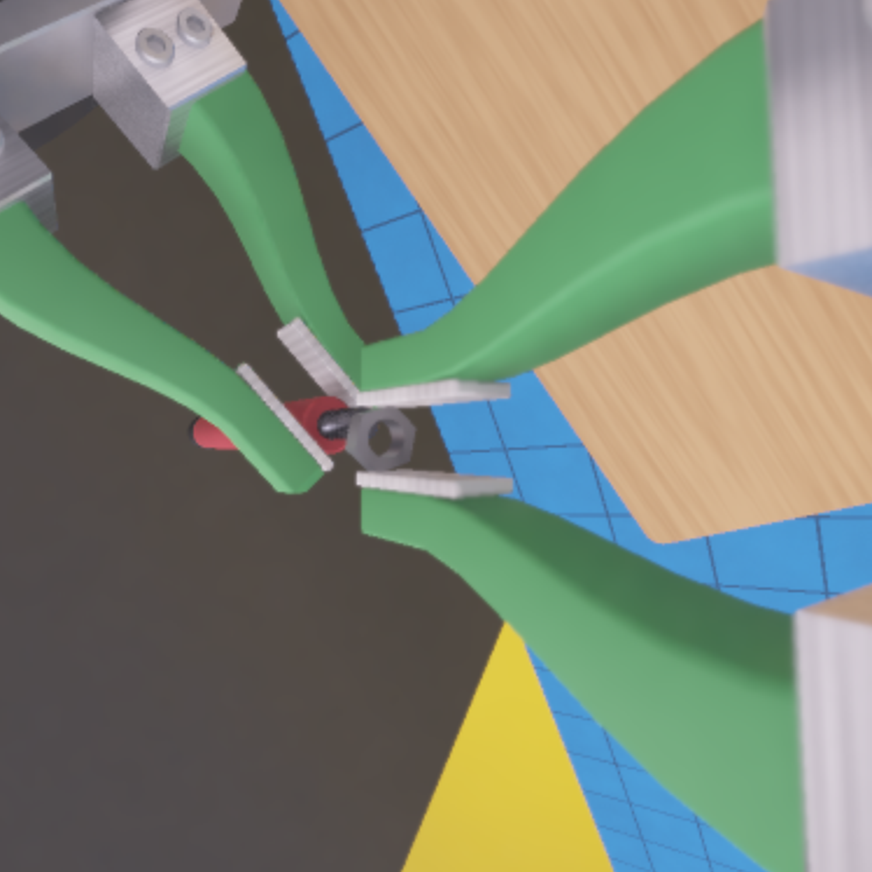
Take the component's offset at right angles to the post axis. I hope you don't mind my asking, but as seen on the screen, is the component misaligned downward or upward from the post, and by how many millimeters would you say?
Downward, 2.7 mm
